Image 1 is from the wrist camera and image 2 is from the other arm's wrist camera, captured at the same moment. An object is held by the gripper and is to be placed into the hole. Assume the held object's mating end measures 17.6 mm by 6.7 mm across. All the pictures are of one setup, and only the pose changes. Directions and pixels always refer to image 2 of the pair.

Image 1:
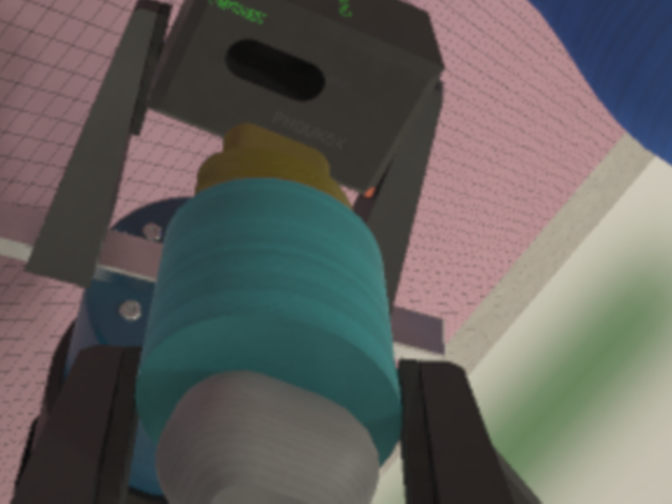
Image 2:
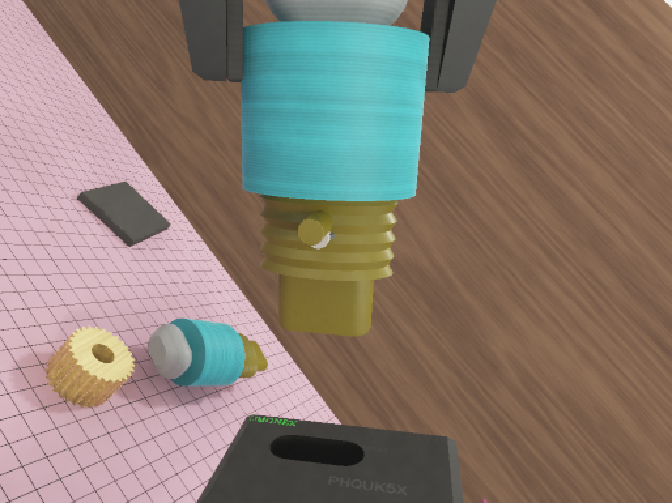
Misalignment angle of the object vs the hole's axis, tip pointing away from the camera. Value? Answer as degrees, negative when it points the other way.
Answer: 0

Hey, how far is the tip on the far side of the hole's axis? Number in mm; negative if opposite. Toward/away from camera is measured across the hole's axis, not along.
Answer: 0.4

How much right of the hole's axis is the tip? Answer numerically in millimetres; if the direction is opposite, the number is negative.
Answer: 0.6
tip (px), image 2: (323, 327)
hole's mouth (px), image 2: (316, 449)
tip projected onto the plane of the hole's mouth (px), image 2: (319, 448)

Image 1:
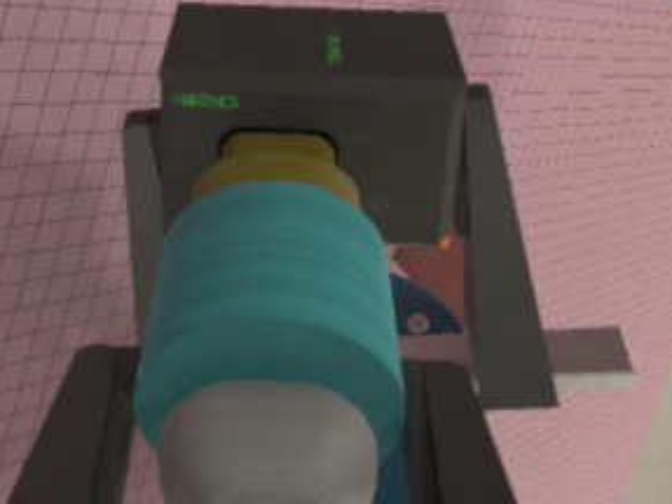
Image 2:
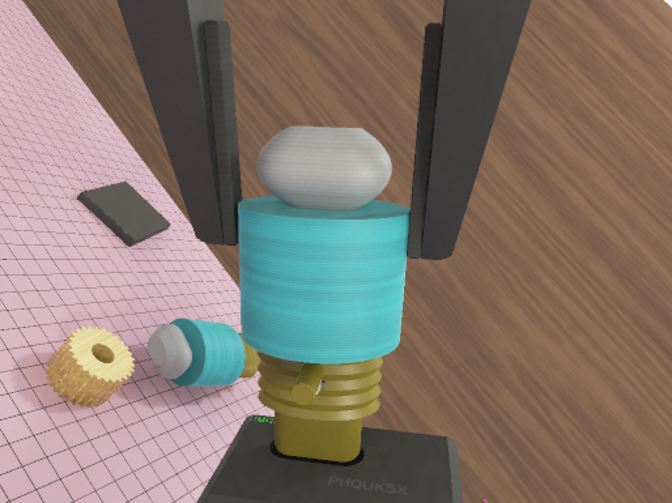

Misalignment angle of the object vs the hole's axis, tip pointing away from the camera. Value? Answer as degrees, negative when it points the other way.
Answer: 0

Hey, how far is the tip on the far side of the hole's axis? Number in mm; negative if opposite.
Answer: 0.0

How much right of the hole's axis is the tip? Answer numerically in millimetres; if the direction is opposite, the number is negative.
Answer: 0.0
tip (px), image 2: (316, 449)
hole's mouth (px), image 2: (316, 449)
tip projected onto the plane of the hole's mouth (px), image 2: (316, 449)

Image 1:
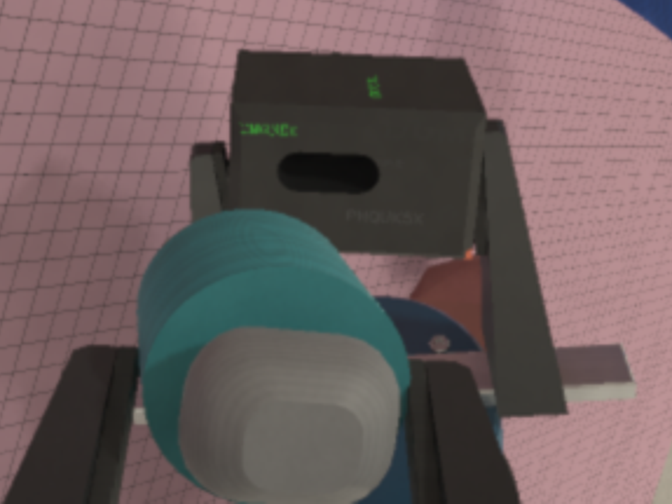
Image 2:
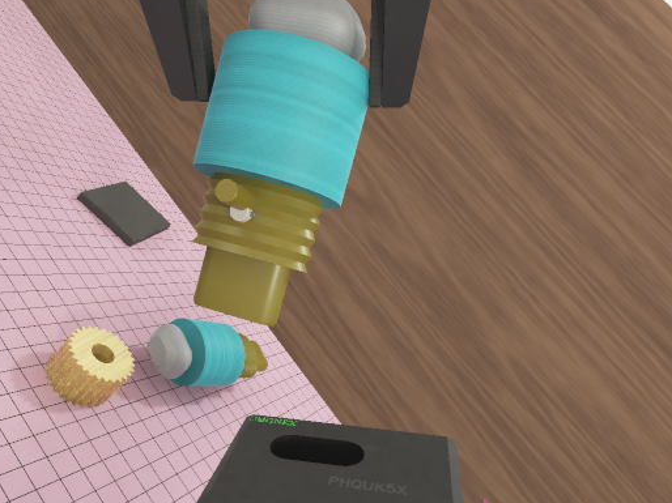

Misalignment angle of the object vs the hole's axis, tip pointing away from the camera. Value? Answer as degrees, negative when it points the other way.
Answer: -16

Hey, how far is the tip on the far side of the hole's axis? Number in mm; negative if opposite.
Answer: 6.3

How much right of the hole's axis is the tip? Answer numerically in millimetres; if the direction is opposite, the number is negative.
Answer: -16.6
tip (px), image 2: (233, 314)
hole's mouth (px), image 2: (316, 449)
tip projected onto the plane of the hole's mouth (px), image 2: (237, 434)

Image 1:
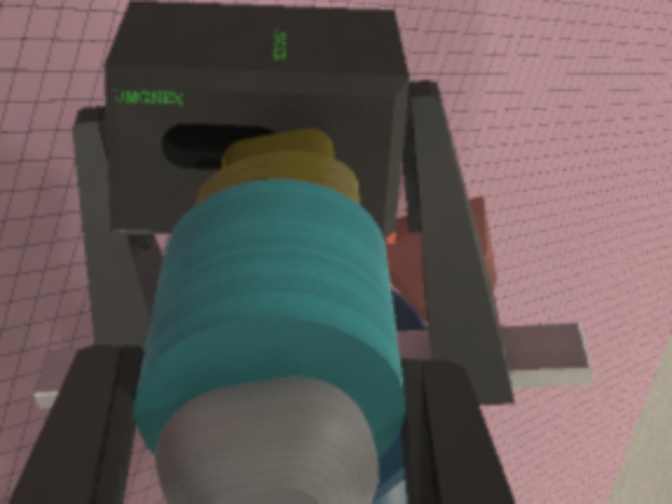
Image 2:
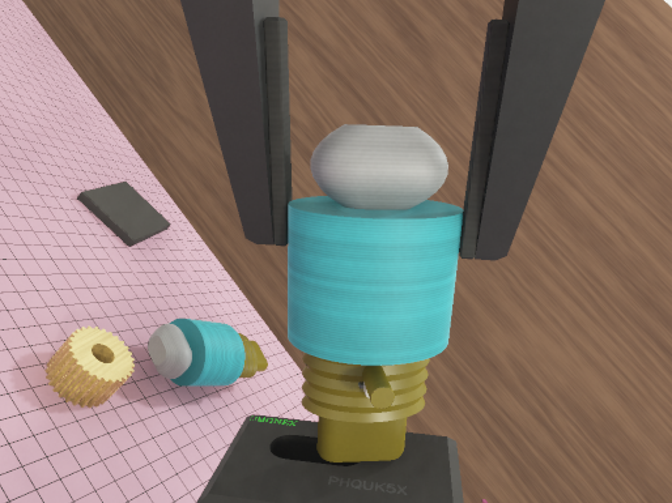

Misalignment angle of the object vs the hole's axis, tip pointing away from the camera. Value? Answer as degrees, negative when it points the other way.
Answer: 0

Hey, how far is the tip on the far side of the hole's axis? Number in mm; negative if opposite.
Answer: -0.9

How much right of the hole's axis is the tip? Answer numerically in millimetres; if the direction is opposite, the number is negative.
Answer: 8.9
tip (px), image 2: (360, 451)
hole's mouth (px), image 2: (316, 449)
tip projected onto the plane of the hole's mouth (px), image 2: (360, 454)
